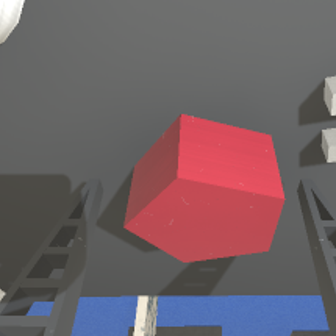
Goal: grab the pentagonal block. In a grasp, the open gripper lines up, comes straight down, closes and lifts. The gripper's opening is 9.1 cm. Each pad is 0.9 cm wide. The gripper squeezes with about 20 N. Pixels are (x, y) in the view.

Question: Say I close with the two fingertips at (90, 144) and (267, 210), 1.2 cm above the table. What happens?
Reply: It's held firmly, and lifts cleanly.
